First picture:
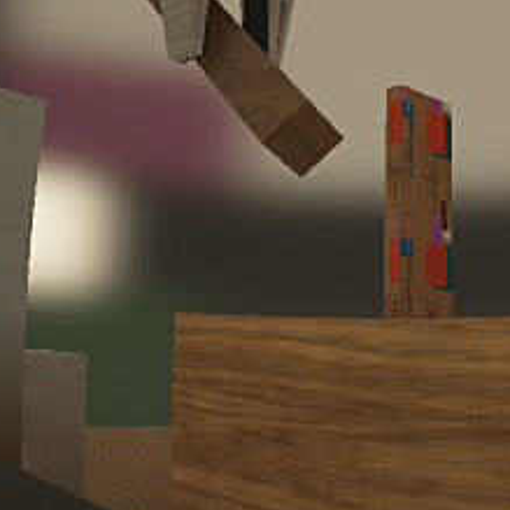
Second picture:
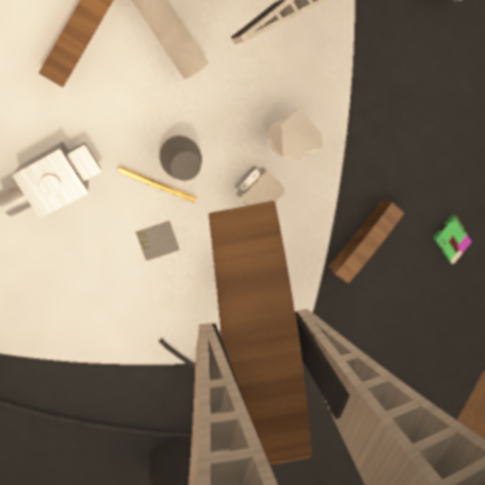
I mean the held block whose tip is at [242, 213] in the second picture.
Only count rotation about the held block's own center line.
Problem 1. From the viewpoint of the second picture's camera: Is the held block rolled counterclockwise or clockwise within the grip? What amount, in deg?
17° counterclockwise
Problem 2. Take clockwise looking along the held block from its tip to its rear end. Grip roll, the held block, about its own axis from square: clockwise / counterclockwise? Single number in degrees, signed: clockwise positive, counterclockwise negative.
17
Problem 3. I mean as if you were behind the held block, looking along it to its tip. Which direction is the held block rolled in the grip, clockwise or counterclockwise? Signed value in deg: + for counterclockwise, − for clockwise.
17
